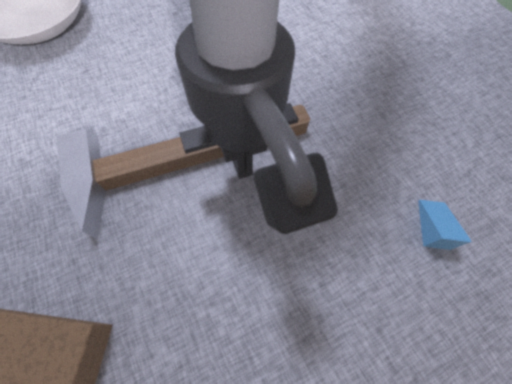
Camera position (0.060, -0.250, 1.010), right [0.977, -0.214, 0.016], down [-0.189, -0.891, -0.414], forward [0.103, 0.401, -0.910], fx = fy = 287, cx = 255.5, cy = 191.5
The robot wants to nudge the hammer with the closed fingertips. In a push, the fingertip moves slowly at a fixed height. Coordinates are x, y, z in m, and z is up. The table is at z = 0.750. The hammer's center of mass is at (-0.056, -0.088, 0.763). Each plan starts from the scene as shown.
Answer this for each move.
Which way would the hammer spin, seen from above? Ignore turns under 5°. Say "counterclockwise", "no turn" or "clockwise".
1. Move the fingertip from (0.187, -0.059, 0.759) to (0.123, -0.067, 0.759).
no turn
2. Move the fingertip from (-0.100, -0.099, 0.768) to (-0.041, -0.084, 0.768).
no turn
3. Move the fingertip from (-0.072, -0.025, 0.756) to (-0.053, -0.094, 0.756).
no turn
